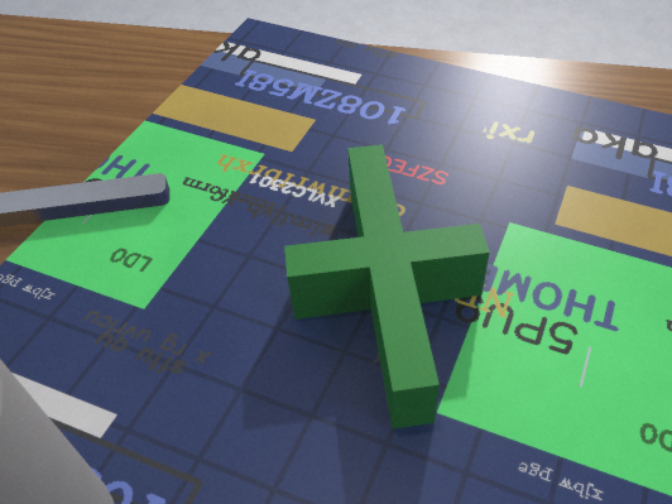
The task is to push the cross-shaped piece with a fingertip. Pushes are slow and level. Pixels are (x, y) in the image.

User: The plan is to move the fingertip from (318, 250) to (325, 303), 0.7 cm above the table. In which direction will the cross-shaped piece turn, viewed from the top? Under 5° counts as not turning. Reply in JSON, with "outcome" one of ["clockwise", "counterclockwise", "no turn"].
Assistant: {"outcome": "counterclockwise"}
